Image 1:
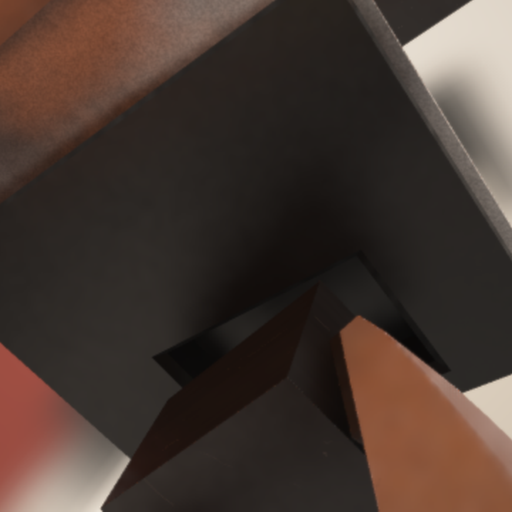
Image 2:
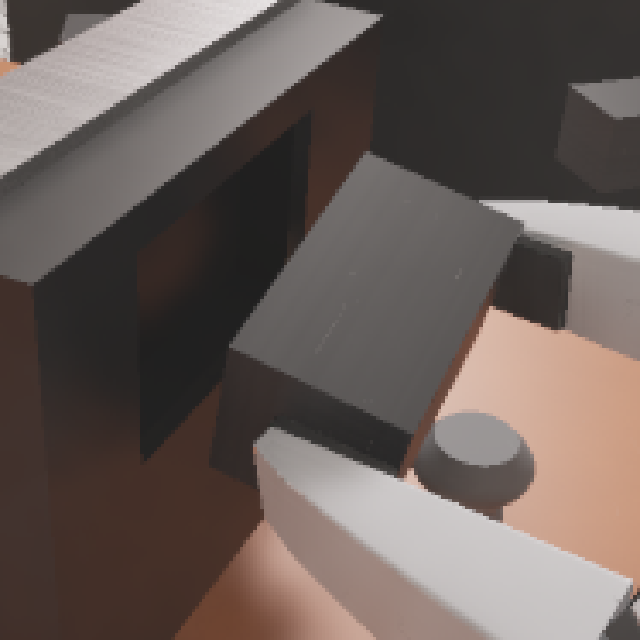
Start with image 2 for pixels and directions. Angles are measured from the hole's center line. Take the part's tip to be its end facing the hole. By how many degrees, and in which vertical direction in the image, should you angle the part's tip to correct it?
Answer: 8° down
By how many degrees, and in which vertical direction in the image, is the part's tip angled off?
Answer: 8° up
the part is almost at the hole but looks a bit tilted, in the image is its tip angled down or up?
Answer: its tip is angled up.
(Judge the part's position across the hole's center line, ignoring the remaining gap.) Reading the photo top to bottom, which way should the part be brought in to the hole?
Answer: Toward the top
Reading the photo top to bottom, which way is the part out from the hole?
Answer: Toward the bottom
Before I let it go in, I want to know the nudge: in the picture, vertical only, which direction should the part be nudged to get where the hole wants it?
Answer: Up
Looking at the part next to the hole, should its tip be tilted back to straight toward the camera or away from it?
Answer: Its tip should be tilted back away from the camera.
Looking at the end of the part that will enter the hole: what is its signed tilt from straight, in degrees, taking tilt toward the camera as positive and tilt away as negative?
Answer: 9°
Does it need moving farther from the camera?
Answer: No.
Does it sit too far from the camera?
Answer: Yes.
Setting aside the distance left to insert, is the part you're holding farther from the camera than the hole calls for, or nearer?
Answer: Farther
